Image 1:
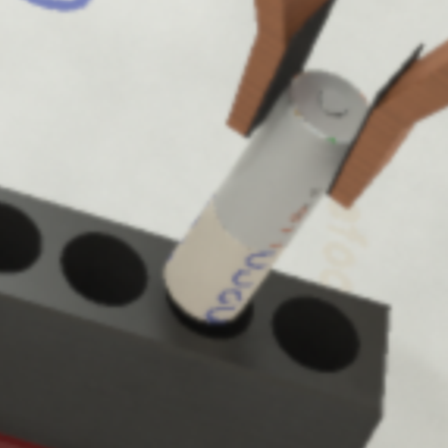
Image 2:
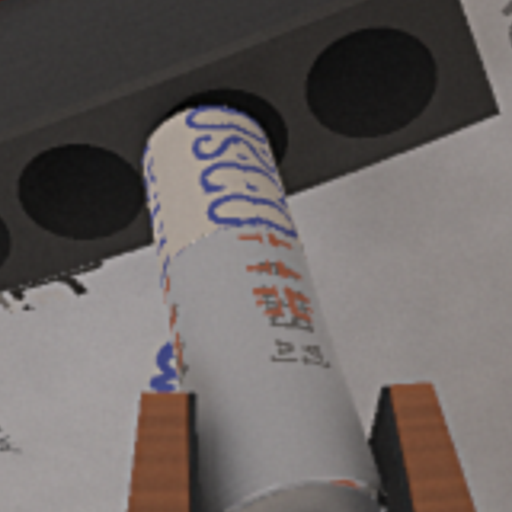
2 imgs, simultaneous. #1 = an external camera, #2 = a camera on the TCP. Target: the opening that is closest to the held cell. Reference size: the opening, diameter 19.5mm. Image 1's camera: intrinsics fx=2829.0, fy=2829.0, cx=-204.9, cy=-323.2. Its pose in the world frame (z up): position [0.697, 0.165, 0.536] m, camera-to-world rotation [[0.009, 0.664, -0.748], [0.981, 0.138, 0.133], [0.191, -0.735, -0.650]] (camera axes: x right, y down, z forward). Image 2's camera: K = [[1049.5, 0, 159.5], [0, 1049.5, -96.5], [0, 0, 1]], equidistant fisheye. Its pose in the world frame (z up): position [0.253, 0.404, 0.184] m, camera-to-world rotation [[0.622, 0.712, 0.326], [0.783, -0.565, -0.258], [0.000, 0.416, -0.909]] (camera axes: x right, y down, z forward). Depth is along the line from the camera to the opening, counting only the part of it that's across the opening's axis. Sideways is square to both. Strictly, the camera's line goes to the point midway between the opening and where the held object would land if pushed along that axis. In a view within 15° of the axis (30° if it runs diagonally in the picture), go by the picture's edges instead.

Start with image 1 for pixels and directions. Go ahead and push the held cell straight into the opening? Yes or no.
No. Tilt the held cell's back end 6 degrees left, pivoting on its leading end. Move the held cell 2.6 mm right. Then push it straight in.
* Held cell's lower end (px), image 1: [203, 285]
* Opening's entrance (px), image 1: [209, 301]
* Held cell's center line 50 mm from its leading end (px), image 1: [300, 149]
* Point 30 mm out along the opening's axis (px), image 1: [251, 215]
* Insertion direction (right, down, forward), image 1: [-0.19, 0.74, 0.65]
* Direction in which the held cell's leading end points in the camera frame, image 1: [-0.30, 0.69, 0.66]
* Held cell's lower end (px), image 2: [205, 157]
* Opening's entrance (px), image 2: [222, 142]
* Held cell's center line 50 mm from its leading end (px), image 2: [271, 422]
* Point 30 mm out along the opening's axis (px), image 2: [234, 287]
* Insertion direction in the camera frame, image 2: [0.00, -0.42, 0.91]
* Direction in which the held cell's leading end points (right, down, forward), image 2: [-0.11, -0.38, 0.92]
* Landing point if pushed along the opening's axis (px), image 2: [204, 143]
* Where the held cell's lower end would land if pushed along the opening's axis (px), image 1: [199, 294]

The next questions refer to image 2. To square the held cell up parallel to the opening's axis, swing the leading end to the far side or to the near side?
Near side

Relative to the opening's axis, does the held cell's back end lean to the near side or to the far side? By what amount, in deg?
Near side, 2 degrees
